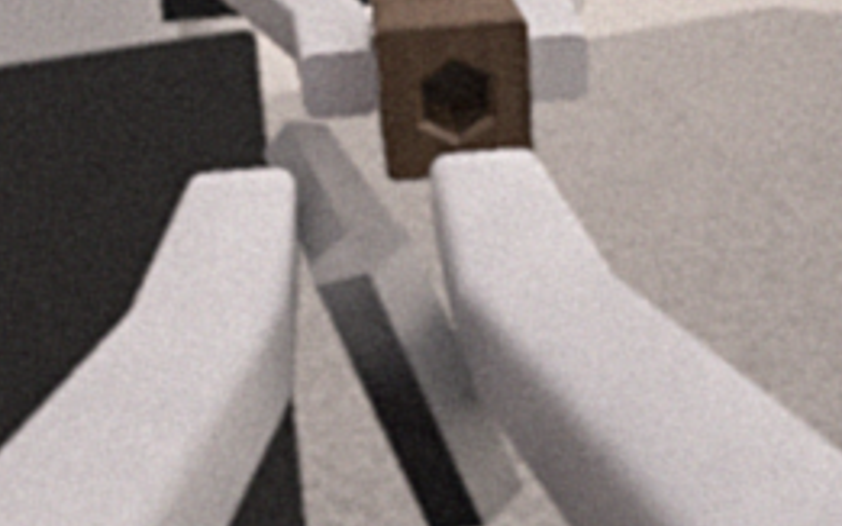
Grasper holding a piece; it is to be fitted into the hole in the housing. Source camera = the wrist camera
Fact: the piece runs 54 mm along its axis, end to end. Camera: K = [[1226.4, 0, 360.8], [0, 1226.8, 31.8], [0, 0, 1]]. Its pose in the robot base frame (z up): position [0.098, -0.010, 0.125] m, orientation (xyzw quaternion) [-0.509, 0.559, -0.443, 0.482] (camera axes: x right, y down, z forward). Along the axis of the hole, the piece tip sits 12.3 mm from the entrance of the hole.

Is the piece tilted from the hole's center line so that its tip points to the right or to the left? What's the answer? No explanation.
Left
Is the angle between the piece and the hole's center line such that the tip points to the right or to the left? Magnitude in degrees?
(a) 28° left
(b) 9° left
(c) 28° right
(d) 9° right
b
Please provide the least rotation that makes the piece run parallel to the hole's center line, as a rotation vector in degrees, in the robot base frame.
[1, -8, -9]
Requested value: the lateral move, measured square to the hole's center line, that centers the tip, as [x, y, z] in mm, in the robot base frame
[0.0, -18.9, 0.2]
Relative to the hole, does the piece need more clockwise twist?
Yes.
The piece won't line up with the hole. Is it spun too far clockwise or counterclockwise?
It's spun 19° too far counterclockwise.
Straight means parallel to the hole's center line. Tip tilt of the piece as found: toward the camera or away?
As found, the tip is tilted 7° away from the camera.
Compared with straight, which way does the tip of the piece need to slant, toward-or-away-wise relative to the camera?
Toward the camera
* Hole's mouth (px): (456, 101)
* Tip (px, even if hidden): (302, 154)
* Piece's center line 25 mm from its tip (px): (334, 215)
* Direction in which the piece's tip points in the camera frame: [-0.17, -0.13, 0.98]
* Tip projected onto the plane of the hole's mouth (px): (304, 116)
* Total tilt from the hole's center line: 12°
